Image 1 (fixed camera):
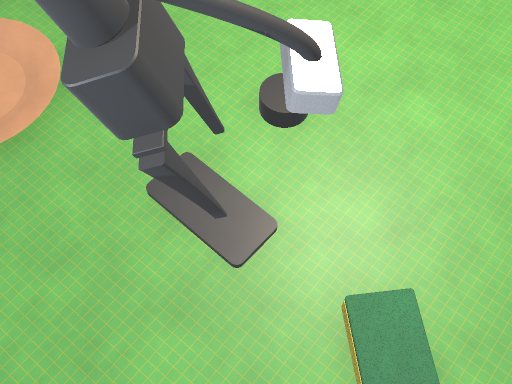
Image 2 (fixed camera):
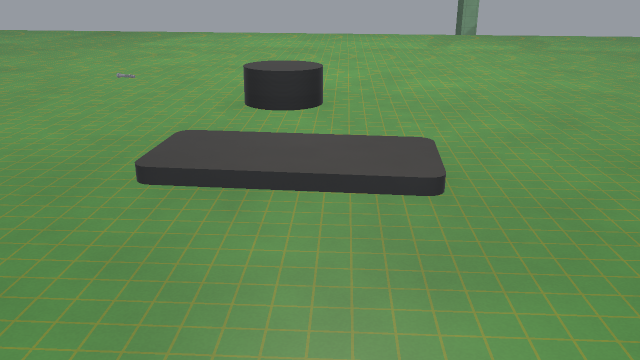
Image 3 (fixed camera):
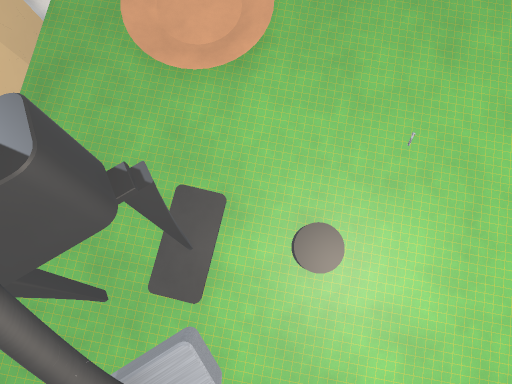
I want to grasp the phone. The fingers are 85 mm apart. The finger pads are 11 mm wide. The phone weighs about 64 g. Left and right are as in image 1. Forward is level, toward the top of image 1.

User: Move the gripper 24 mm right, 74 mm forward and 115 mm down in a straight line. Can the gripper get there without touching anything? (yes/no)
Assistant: no
